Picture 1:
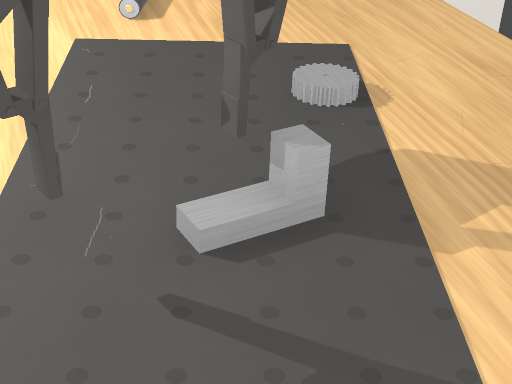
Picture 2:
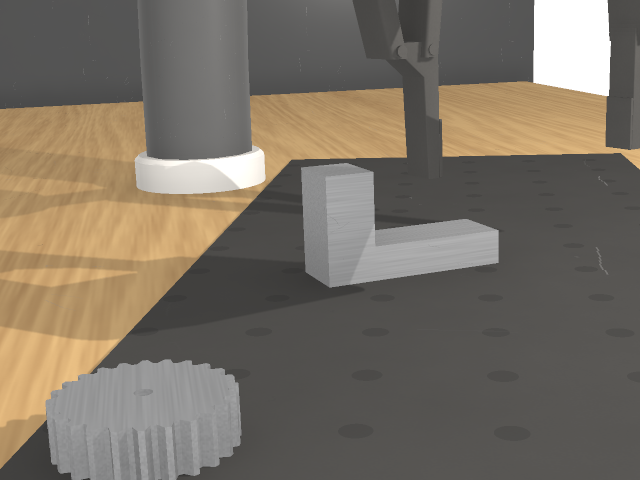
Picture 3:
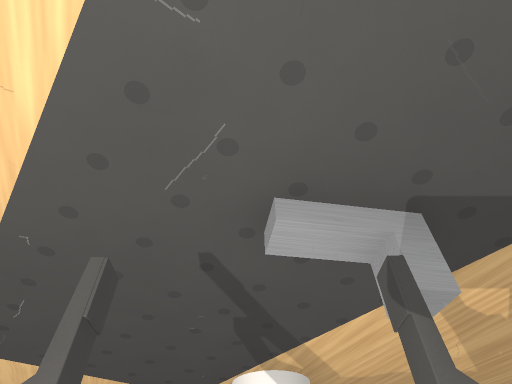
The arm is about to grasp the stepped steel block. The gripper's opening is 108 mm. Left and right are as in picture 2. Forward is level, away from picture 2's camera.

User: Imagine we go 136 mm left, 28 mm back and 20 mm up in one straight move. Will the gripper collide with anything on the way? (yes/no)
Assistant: no
